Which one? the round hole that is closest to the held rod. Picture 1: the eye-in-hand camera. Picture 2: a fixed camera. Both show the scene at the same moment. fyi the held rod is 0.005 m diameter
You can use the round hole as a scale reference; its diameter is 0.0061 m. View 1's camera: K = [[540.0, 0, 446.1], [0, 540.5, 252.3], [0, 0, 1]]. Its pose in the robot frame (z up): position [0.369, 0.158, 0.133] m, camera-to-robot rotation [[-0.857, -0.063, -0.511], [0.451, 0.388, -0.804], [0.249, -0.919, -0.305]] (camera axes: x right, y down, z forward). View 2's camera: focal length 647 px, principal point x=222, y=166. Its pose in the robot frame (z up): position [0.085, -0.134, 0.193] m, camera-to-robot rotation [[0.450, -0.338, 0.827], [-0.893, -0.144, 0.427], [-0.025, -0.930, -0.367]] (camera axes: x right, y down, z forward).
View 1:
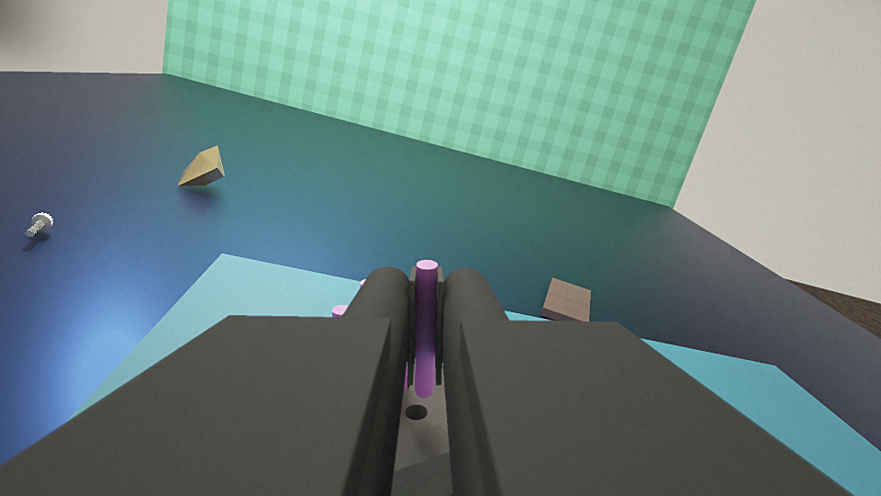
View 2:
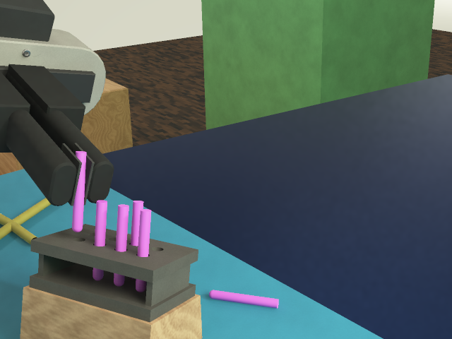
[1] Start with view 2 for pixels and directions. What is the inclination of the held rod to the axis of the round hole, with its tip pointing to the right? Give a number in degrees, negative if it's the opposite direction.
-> 0
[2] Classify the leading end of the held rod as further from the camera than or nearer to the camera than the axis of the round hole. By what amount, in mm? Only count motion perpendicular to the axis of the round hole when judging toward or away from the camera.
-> 2 mm nearer
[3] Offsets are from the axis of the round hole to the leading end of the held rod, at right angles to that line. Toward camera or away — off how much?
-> 2 mm toward the camera.
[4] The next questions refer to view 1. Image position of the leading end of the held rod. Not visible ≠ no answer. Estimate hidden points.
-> x=424, y=395
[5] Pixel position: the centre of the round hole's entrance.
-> x=416, y=412
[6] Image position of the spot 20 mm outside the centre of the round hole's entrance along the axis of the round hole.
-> x=417, y=349
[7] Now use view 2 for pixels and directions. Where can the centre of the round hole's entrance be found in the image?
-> x=79, y=239
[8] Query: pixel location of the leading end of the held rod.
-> x=77, y=232
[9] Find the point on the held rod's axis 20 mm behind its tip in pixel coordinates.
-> x=79, y=191
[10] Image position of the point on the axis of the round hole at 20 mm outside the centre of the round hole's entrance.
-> x=81, y=199
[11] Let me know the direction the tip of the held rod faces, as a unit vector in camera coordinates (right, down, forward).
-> [-0.08, 0.98, 0.16]
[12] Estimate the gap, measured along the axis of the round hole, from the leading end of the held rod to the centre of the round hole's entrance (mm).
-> 4
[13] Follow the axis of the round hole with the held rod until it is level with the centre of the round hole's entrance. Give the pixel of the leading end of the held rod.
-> x=76, y=240
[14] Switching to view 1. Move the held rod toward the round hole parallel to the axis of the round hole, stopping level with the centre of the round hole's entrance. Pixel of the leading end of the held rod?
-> x=423, y=408
